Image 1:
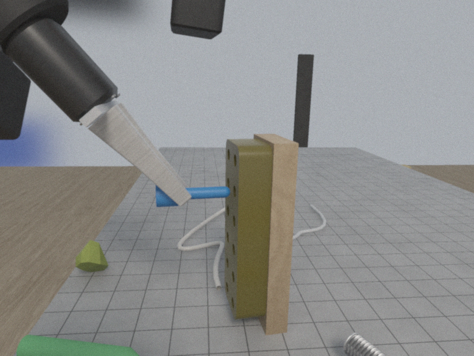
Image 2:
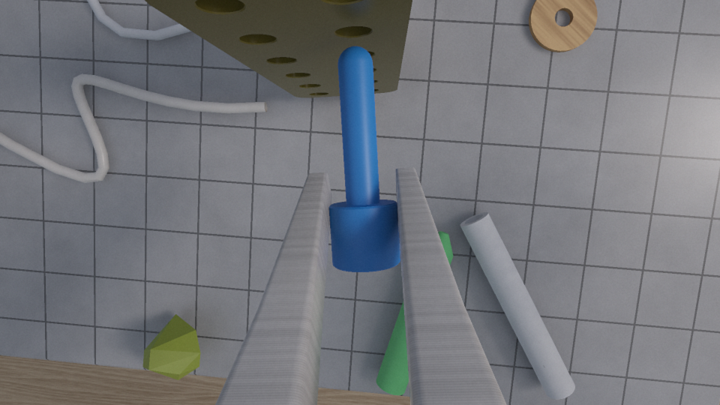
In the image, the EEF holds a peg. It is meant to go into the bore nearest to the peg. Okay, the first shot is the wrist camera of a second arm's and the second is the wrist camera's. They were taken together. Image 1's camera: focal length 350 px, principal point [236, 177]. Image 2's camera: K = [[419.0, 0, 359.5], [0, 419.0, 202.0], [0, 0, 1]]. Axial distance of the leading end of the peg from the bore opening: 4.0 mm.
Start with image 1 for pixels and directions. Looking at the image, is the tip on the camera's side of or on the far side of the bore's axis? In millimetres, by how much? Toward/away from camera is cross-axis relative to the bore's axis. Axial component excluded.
0 mm

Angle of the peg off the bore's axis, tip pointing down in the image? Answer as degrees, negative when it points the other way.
0

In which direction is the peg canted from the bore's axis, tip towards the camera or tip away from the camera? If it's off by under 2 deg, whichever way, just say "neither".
neither
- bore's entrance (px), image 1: [234, 191]
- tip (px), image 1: [229, 191]
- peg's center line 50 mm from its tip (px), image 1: [170, 194]
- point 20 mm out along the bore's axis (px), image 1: [211, 192]
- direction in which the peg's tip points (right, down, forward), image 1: [0.98, -0.03, 0.22]
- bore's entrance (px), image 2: [353, 32]
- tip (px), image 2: [354, 46]
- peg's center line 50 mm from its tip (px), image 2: [364, 223]
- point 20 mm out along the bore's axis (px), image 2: [357, 105]
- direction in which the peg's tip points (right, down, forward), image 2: [-0.06, -0.99, -0.11]
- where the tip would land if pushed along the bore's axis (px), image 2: [353, 32]
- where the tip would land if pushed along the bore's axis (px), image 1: [234, 191]
